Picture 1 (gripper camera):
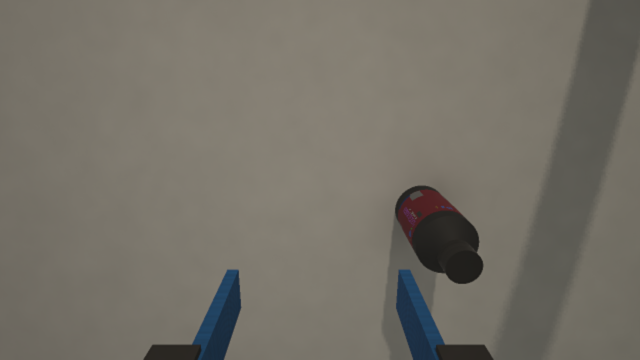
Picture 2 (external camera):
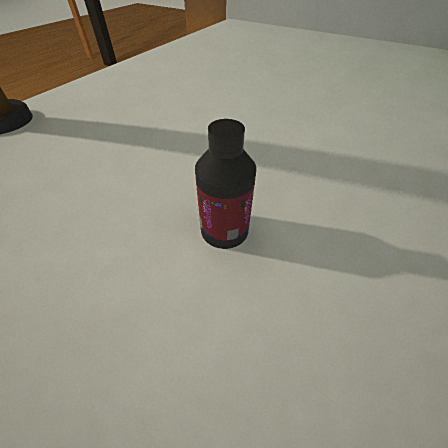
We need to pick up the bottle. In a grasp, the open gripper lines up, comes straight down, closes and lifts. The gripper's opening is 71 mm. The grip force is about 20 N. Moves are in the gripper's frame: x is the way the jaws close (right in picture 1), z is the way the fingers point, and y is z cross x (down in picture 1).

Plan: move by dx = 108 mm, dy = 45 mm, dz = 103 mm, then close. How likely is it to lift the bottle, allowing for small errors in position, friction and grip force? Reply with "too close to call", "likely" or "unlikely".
likely

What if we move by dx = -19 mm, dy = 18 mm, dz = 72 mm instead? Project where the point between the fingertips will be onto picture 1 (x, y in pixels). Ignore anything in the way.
[290, 249]

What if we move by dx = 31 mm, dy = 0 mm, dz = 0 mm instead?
[387, 287]
